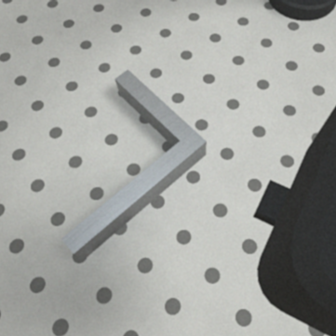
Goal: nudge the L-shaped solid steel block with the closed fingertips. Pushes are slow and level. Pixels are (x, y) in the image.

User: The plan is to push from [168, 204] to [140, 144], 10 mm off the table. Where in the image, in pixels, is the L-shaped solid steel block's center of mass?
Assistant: [146, 158]

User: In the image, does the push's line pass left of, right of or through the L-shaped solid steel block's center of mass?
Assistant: Through it

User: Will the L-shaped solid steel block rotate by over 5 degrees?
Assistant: No
